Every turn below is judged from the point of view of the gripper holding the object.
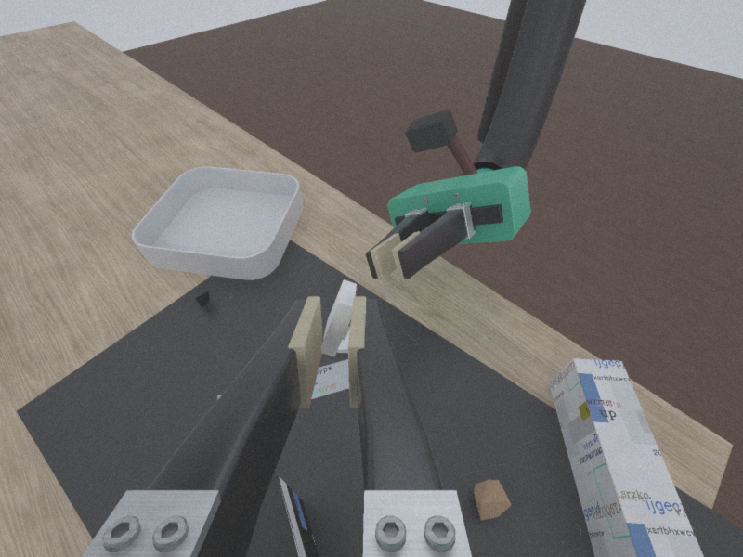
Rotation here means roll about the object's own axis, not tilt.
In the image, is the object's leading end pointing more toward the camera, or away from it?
Away
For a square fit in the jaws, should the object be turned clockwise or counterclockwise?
Counterclockwise
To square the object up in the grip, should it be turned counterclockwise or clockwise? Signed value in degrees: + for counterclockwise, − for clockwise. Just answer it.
22
